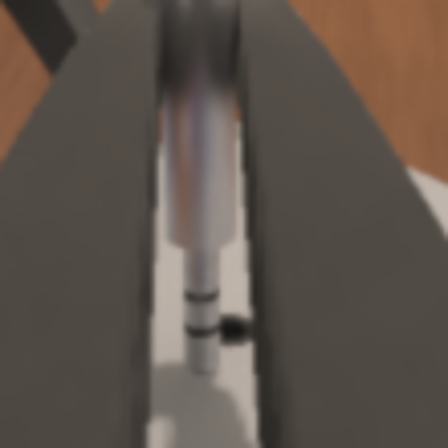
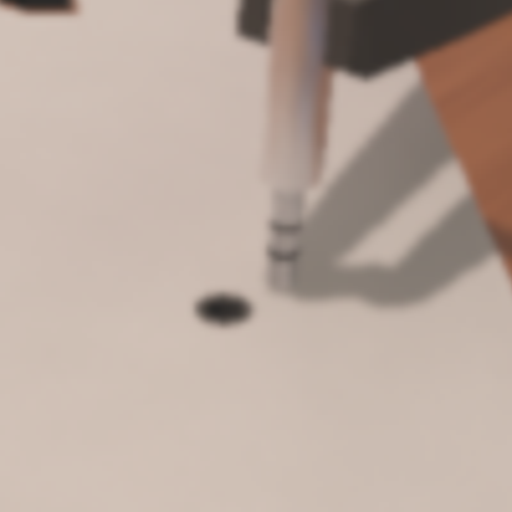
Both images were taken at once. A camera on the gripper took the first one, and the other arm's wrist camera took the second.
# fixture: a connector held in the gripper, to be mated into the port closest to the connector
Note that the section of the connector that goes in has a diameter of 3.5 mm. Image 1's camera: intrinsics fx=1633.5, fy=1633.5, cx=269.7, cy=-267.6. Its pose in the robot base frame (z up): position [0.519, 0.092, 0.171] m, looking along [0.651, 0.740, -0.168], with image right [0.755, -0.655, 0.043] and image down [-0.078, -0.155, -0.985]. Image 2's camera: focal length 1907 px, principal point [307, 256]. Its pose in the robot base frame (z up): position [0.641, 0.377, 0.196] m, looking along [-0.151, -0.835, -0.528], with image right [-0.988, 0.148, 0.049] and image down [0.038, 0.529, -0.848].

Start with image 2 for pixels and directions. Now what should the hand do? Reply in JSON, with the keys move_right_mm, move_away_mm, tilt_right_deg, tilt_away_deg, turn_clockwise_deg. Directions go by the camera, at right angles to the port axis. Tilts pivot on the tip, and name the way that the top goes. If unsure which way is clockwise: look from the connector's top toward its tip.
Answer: {"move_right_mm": -5.9, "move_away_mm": -5.2, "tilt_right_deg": -2, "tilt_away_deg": 1, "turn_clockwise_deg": 0}
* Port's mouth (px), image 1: [227, 330]
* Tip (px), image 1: [202, 368]
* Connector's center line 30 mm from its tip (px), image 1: [199, 74]
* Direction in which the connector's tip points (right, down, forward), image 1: [0.00, 0.99, 0.17]
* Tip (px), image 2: [279, 283]
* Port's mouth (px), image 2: [223, 309]
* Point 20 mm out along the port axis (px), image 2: [228, 145]
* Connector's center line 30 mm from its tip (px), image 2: [303, 39]
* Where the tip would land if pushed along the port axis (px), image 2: [279, 285]
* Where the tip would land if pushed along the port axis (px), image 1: [202, 370]
